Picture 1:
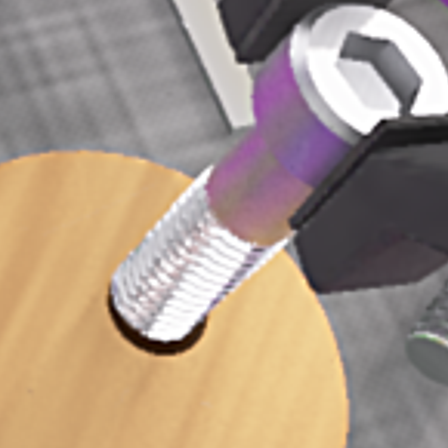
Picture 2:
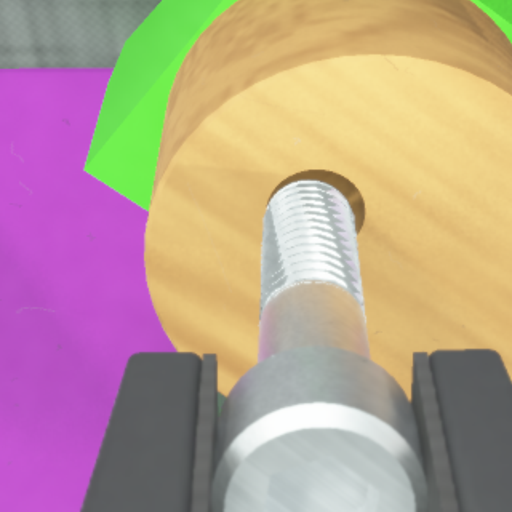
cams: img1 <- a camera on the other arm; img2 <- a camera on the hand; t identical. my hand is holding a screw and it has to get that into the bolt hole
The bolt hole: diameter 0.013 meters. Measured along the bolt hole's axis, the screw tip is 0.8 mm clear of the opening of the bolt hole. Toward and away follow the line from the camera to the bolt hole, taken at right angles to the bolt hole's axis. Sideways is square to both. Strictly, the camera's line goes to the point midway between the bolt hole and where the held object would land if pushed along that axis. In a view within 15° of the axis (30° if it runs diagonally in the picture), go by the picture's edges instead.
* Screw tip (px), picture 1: (154, 297)
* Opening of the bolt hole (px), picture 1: (157, 306)
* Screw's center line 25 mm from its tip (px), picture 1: (251, 201)
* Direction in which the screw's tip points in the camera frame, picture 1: [-0.36, 0.51, 0.78]
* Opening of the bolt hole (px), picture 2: (315, 213)
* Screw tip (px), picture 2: (308, 219)
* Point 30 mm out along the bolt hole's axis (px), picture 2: (328, 376)
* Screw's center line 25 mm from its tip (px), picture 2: (312, 328)
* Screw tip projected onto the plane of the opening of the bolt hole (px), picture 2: (308, 216)
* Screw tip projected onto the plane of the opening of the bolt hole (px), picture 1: (152, 300)

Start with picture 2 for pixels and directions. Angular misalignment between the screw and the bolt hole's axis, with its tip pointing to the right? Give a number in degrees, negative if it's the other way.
+1

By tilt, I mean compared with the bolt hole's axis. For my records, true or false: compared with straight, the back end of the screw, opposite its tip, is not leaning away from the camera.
True

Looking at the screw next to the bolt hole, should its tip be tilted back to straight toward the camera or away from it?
Its tip should be tilted back toward the camera.

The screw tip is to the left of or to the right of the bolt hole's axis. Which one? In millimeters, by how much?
1.0 mm left

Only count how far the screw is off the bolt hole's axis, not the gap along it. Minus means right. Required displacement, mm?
-1.0 mm
